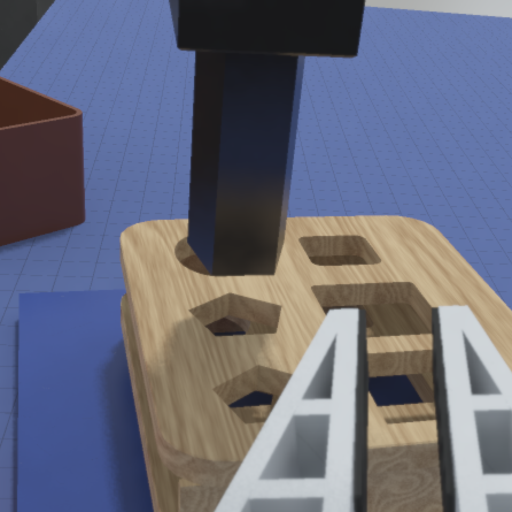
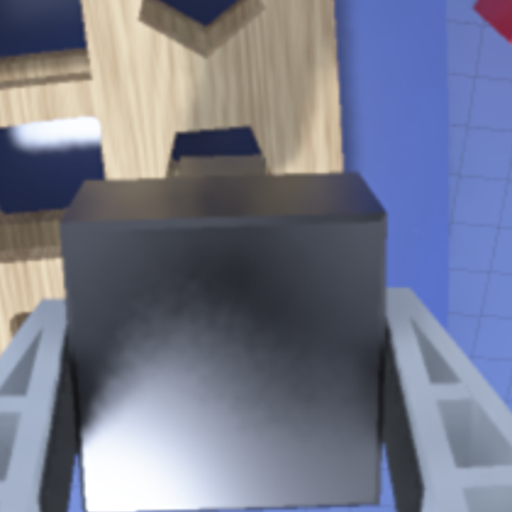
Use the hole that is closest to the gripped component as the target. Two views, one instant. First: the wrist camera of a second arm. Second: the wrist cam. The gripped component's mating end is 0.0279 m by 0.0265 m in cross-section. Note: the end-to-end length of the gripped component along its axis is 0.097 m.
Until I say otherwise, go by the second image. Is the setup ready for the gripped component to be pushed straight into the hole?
No. Swing the gripped component's back end 10° further from the camera, pivoting on its leading end. Roll it 3° anticlockwise, as seen from its back end. Shift the gripped component 1 mm to the left. Then slide it straight in.
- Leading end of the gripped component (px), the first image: x=238, y=251
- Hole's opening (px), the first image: x=238, y=315
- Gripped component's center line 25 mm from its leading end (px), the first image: x=244, y=173
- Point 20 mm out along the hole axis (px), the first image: x=241, y=252
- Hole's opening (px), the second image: x=217, y=177
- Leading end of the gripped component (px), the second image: x=223, y=210
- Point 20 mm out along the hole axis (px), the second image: x=218, y=210
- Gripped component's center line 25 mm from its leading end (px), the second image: x=223, y=238
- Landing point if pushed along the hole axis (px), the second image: x=221, y=176
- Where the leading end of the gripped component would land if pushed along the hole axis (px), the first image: x=235, y=315
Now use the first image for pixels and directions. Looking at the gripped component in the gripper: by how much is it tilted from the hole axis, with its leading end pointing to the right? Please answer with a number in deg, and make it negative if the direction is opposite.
-2
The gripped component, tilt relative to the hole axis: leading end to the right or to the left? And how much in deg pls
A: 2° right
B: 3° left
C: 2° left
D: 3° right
C
